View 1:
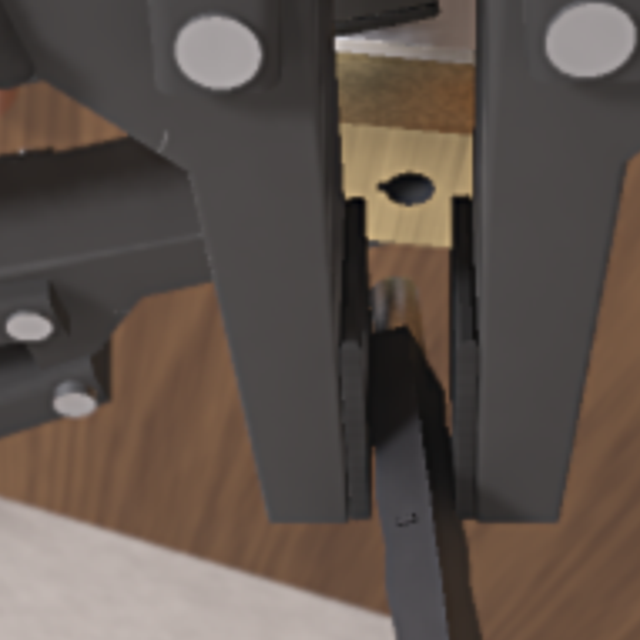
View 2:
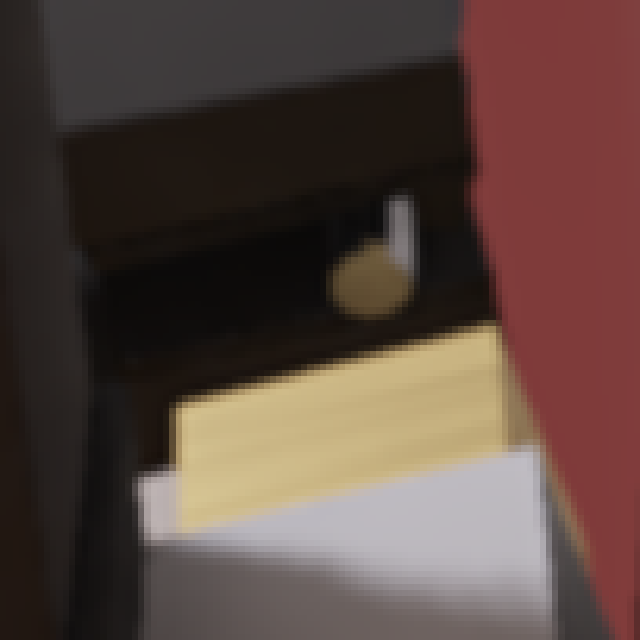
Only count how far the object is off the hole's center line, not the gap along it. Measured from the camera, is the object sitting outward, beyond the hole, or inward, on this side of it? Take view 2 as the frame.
Inward
